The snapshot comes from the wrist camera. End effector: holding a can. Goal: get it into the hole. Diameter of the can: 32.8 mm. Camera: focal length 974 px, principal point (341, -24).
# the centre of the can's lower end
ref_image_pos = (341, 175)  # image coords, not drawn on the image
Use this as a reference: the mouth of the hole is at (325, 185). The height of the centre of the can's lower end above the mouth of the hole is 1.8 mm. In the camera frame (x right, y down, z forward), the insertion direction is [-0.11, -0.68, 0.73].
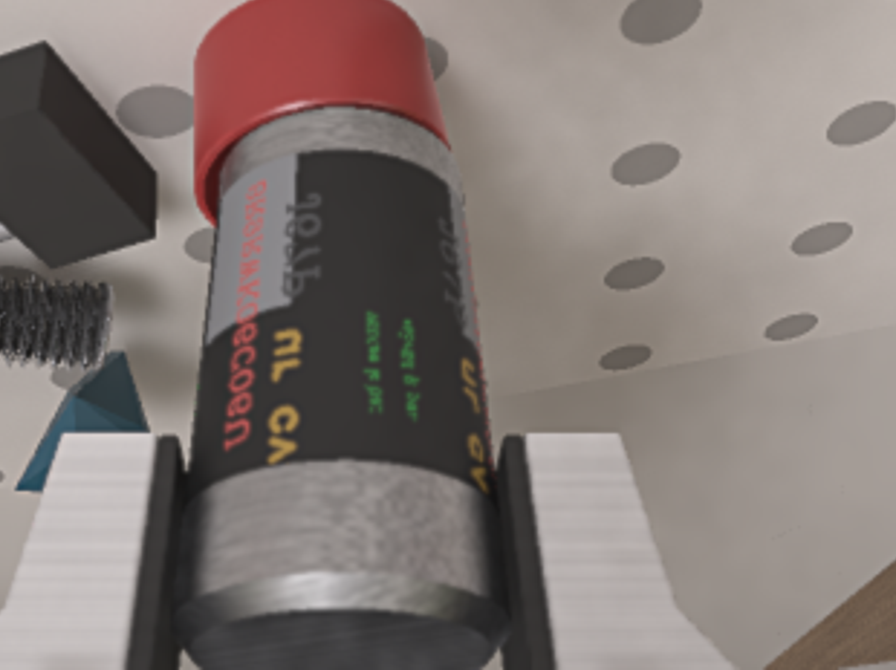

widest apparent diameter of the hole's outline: 242 px
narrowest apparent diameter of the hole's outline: 142 px

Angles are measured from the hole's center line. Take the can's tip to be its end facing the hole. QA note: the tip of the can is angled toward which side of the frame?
Right

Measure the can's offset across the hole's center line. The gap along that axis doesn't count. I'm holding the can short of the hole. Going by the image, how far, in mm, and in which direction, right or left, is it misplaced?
2 mm, right
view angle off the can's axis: 52.8°

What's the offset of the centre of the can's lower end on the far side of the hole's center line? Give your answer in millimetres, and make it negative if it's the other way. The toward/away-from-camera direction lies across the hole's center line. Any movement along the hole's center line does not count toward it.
-4

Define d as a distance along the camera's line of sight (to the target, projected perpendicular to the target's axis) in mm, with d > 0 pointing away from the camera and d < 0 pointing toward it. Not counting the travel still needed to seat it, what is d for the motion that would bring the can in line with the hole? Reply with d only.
4
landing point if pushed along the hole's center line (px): (339, 164)
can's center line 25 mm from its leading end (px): (341, 346)

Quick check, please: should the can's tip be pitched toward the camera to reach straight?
Yes
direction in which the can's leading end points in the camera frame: [0.00, -0.66, 0.75]
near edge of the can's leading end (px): (333, 107)
